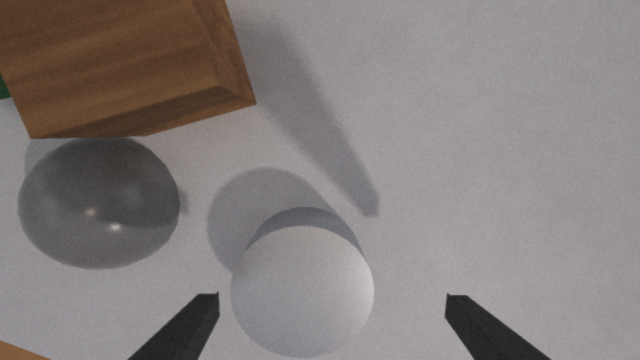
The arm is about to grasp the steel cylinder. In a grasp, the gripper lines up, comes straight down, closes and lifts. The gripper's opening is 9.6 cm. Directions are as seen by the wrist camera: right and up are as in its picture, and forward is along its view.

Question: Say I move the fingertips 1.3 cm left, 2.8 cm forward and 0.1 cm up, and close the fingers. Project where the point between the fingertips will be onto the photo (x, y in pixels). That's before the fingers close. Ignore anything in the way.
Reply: [306, 278]

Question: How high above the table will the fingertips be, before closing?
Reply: 1.9 cm

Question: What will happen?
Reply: It's held firmly, and lifts cleanly.

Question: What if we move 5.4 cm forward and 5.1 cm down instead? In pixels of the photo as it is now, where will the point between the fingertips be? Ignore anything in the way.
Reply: [329, 347]

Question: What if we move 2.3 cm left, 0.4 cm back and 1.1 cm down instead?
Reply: [278, 334]

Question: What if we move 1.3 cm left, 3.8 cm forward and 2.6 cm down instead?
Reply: [306, 320]
